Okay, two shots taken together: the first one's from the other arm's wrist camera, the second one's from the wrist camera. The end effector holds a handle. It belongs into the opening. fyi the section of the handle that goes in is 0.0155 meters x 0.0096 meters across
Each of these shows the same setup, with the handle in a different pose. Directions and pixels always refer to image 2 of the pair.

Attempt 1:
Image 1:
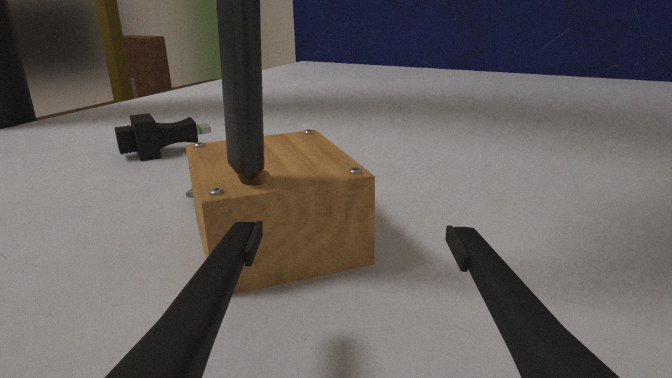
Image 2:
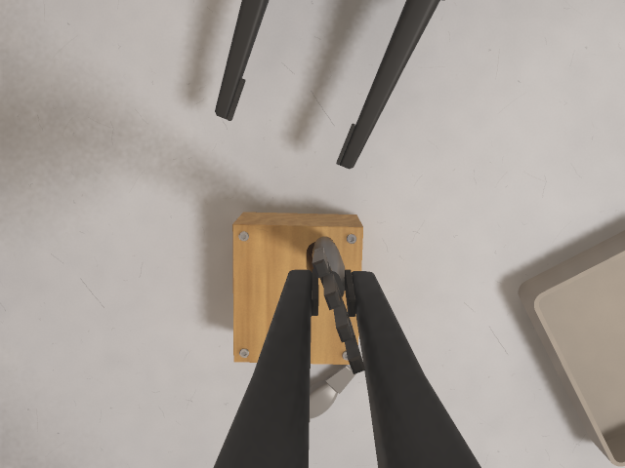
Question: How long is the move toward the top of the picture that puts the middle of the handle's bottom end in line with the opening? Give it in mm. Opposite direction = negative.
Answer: -4.3

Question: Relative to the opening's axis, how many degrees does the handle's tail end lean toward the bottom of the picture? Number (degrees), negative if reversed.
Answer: -10

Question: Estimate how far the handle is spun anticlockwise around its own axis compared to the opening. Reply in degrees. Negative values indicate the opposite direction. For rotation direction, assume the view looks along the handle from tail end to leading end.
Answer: 22

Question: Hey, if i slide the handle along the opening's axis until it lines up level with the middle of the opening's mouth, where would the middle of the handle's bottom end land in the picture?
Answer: (326, 250)

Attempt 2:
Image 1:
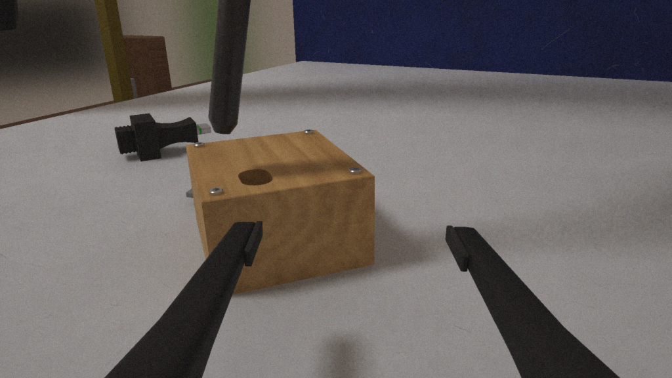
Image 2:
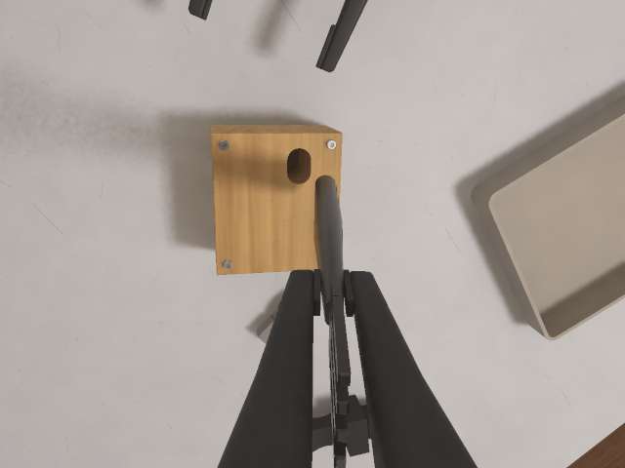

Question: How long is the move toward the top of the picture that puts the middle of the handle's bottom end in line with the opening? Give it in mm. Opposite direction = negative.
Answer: 8.2

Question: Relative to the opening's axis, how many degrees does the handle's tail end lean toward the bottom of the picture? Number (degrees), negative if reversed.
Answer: 1

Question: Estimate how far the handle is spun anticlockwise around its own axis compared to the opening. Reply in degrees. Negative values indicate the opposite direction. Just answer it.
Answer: 0

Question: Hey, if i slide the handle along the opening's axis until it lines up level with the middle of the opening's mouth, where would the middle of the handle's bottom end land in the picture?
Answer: (317, 182)

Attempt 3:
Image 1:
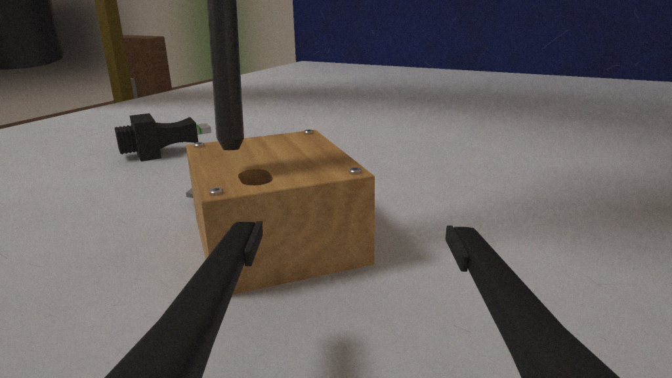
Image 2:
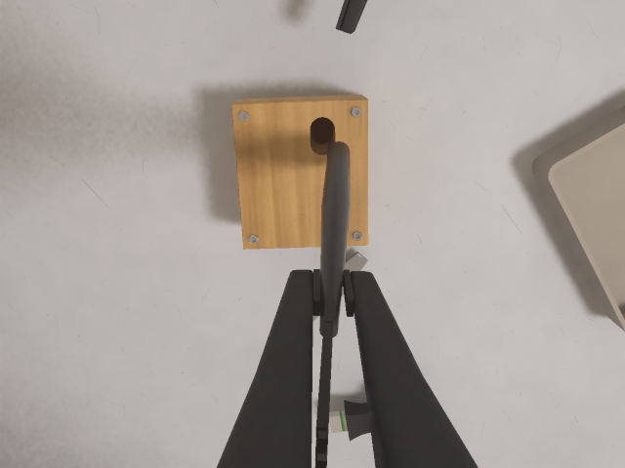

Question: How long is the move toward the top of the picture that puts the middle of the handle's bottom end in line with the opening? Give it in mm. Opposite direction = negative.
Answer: 7.1

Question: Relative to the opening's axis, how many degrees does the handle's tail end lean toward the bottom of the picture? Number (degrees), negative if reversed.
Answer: 9

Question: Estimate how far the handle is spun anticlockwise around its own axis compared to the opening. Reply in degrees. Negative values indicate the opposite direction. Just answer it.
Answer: -3

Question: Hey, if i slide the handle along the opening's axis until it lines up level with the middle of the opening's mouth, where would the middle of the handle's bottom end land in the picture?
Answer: (337, 151)
